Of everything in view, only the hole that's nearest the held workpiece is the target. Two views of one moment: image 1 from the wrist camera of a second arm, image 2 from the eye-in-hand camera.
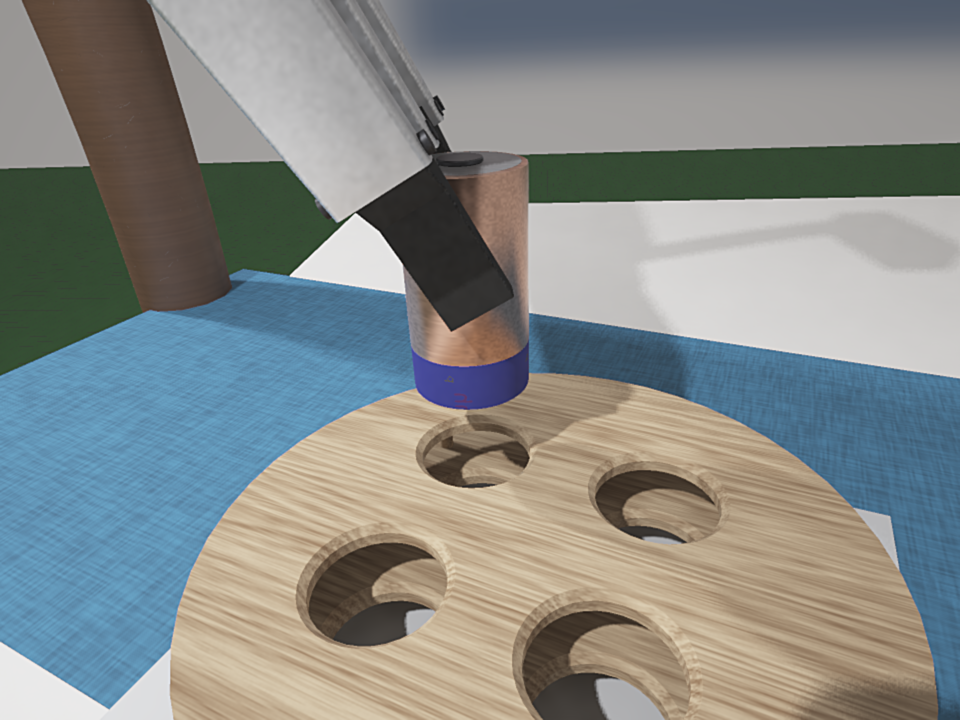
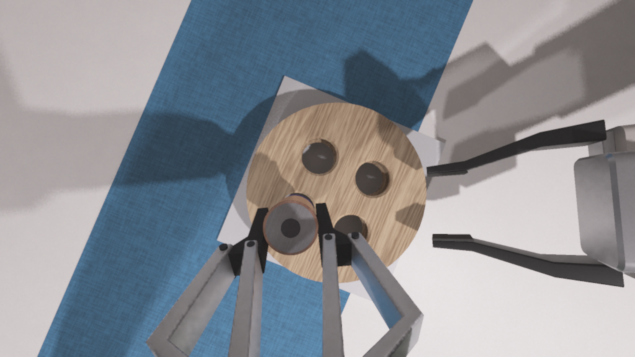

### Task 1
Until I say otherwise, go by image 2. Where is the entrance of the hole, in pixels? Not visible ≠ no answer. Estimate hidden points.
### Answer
(296, 210)
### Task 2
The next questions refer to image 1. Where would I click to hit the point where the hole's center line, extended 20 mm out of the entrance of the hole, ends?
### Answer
(472, 393)
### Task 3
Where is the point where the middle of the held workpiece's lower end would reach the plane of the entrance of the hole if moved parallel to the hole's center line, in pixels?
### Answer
(475, 447)
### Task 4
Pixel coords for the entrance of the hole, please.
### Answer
(476, 448)
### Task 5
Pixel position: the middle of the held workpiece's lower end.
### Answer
(472, 379)
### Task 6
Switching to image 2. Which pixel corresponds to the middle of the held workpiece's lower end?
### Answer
(295, 214)
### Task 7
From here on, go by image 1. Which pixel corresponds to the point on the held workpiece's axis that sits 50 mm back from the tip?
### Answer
(462, 207)
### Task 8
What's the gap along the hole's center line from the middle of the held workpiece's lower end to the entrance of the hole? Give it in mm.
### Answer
24.5 mm
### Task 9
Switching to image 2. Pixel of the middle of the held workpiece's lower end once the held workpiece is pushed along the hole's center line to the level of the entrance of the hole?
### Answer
(296, 210)
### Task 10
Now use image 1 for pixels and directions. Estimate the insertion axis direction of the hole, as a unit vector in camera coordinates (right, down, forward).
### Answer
[0.04, 0.88, 0.47]
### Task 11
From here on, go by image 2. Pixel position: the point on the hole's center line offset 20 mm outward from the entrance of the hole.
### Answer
(295, 213)
